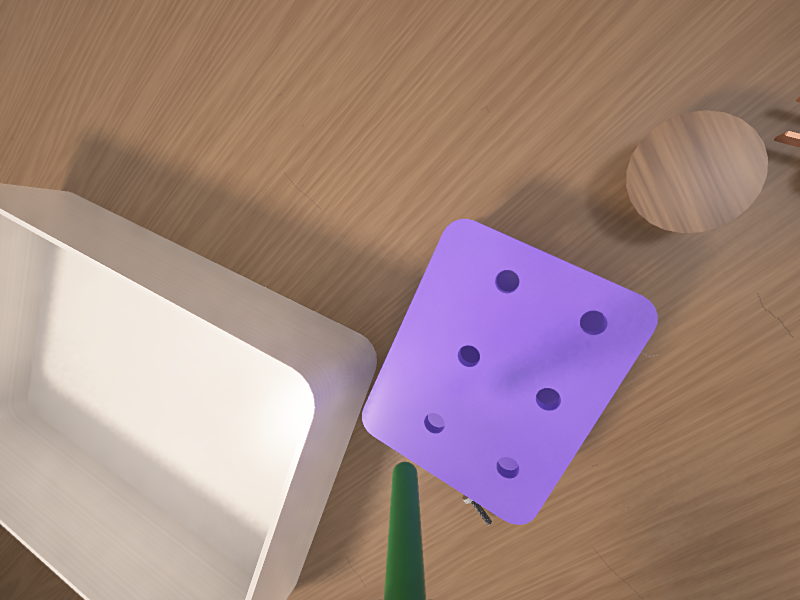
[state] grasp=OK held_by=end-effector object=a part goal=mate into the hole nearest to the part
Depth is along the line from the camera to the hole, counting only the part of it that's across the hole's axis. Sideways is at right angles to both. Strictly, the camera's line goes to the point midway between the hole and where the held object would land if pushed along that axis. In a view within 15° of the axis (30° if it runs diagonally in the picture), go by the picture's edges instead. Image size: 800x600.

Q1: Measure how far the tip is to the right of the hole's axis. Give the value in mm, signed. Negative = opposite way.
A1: -0.1
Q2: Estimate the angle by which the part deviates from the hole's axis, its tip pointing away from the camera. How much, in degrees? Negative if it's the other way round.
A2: 15
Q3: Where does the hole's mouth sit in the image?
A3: (434,423)
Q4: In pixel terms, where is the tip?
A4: (404,474)
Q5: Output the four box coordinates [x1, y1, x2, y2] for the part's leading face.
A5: [392, 461, 417, 486]
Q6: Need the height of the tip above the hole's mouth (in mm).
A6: 35.4
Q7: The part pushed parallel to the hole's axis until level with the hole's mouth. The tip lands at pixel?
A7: (434,423)
